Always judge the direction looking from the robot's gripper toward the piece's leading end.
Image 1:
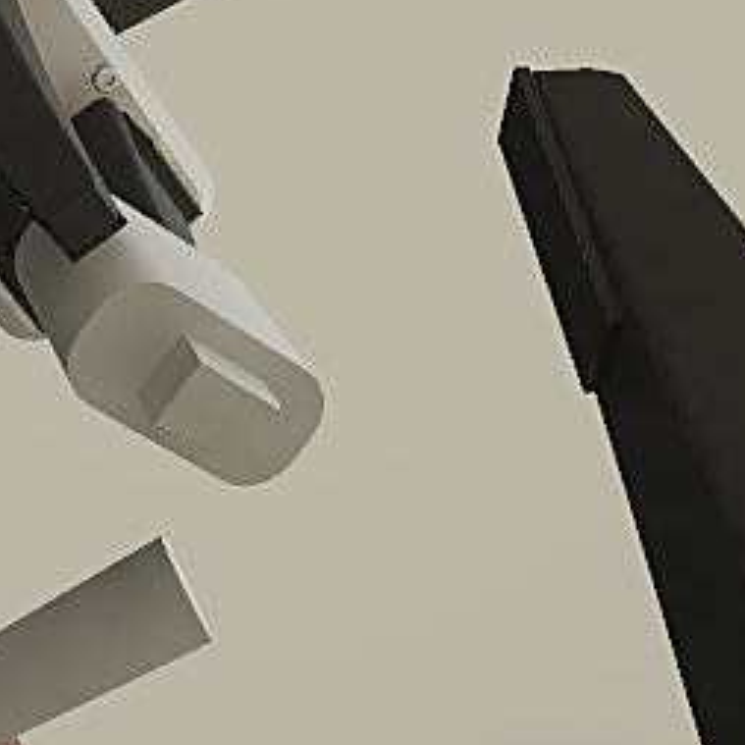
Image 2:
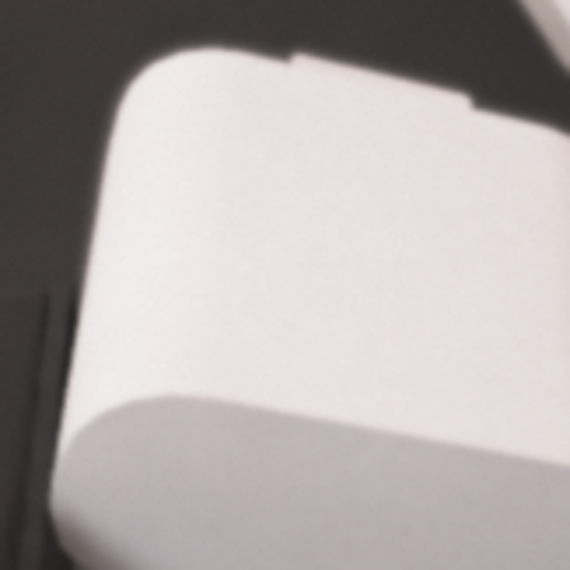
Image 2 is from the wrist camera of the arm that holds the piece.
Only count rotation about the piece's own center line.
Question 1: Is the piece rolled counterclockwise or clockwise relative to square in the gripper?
clockwise
